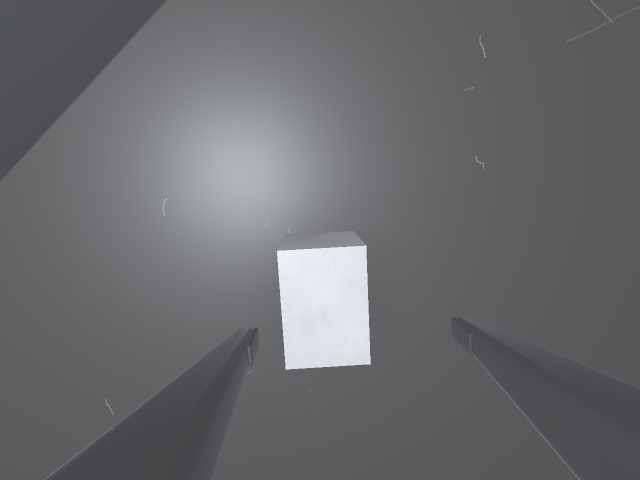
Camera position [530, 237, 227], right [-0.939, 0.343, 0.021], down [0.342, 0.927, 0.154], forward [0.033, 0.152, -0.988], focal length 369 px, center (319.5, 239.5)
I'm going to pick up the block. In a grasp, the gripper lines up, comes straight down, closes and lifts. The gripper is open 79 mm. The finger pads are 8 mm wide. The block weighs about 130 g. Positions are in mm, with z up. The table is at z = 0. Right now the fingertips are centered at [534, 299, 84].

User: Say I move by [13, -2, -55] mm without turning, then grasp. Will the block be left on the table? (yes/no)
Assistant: no

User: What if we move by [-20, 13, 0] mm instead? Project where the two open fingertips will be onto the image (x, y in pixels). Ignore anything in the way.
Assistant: [316, 348] and [506, 337]

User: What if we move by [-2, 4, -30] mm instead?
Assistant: [274, 316] and [435, 308]

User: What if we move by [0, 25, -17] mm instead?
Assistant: [283, 369] and [453, 359]

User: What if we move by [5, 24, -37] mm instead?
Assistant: [276, 351] and [428, 343]

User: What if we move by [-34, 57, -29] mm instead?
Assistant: [370, 390] and [525, 381]

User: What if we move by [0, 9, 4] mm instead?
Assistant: [265, 361] and [461, 350]

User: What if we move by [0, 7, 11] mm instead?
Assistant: [260, 363] and [466, 352]

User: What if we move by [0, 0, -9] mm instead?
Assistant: [261, 328] and [443, 318]
